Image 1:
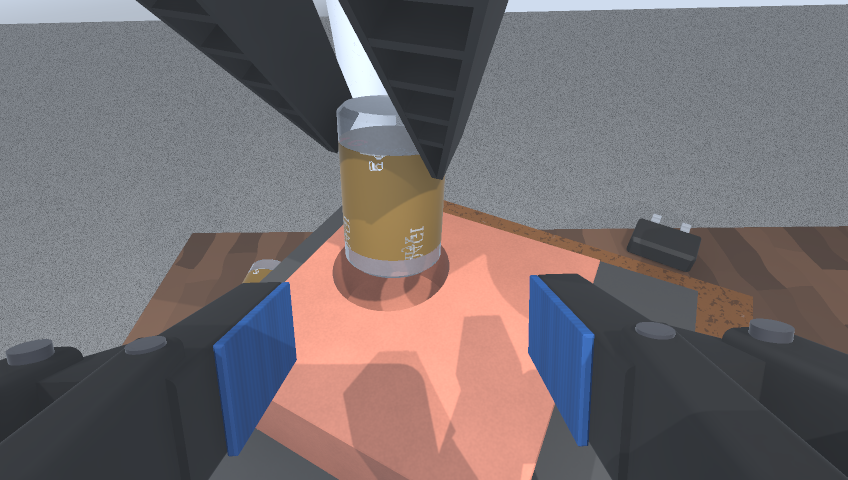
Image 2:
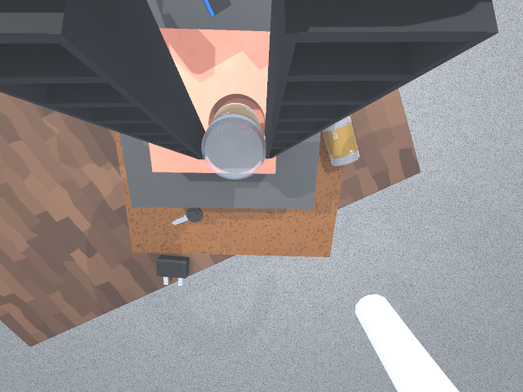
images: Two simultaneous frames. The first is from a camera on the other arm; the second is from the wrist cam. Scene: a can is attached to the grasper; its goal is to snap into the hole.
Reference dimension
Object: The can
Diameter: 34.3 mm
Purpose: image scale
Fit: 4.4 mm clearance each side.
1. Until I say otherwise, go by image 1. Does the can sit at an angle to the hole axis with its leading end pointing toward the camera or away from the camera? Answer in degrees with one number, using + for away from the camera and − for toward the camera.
-13

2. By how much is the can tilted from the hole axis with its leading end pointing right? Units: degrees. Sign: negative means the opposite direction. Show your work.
Leading end at (393, 254)
50 mm back along its center line: (393, 115)
If it were straight, that would be at (380, 129)
The difference has a component of 14.6 px right
At about 3.36 px/mm, that's 14.6 / 3.36 = 4.3 mm
Its tail end leans asin(4.3 / 50) = 5° that way, so its leading end points left
Final answer: -5

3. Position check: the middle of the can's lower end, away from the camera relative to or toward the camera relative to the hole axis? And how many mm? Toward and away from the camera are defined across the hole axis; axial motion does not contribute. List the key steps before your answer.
Leading end at (393, 254), hole at (391, 264)
Gap along the axis ≈ 3.8 mm
Pushed straight in, it lands at (394, 262)
Its miss has a component of 2.5 px away from the camera
Scale that way ≈ 1.92 px/mm
Offset = 2.5 / 1.92 = 1.3 mm
Final answer: Away, 1.3 mm
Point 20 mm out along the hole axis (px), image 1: (386, 223)
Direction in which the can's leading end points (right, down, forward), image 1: [-0.03, 0.88, 0.48]
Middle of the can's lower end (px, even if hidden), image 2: (236, 127)
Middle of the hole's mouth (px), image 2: (237, 125)
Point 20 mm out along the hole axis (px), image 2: (234, 124)
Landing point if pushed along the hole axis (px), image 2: (237, 127)

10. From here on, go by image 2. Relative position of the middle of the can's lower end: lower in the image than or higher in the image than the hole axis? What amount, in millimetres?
Lower, 1.8 mm

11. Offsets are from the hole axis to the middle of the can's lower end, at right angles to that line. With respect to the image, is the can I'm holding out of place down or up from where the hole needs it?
down
